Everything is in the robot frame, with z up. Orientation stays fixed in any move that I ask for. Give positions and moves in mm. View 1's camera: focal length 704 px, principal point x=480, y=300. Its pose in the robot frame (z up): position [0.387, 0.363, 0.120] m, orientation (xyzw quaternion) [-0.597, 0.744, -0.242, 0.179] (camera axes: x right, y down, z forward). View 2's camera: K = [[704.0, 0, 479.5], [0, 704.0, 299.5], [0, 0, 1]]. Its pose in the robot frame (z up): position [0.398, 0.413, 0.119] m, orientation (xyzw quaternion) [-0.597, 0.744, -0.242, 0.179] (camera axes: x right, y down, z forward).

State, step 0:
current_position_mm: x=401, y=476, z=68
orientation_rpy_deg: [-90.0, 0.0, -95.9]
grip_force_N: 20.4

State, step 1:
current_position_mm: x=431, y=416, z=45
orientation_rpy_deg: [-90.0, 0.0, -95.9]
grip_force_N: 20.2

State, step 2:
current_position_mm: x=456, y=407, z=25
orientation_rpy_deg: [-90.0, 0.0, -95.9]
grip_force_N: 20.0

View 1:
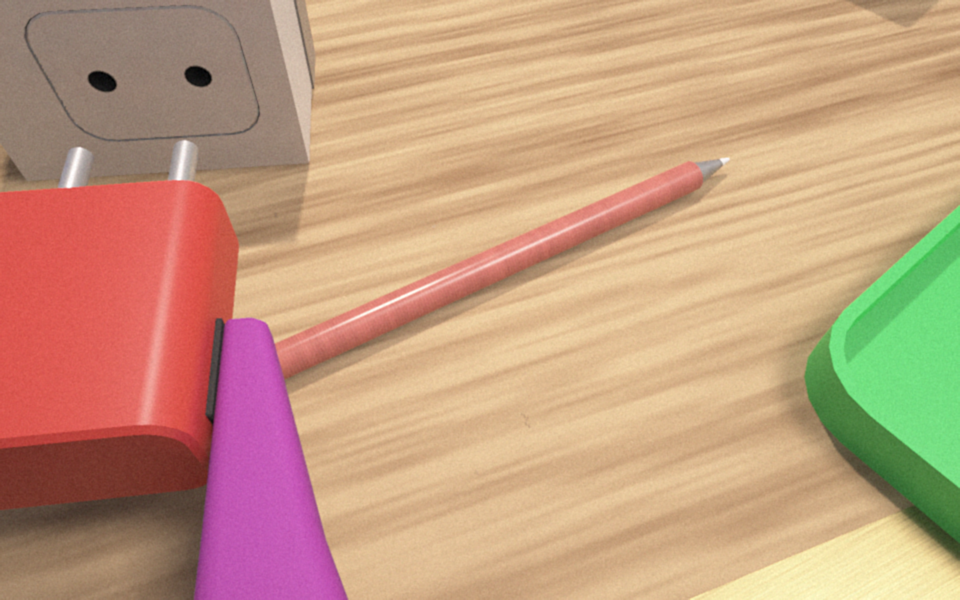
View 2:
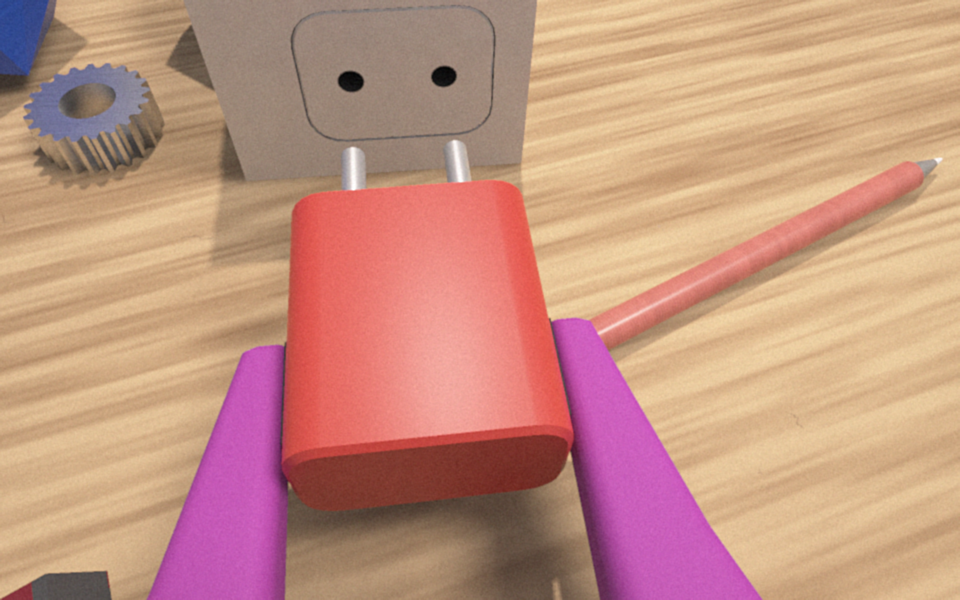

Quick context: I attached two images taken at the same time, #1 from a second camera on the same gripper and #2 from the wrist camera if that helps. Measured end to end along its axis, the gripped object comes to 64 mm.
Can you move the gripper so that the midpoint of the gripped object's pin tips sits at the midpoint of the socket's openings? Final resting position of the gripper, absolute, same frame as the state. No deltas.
x=477, y=405, z=25
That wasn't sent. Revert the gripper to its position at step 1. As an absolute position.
x=431, y=416, z=45
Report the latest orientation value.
[-90.0, 0.0, -95.9]
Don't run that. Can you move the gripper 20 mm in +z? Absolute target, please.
x=456, y=407, z=45
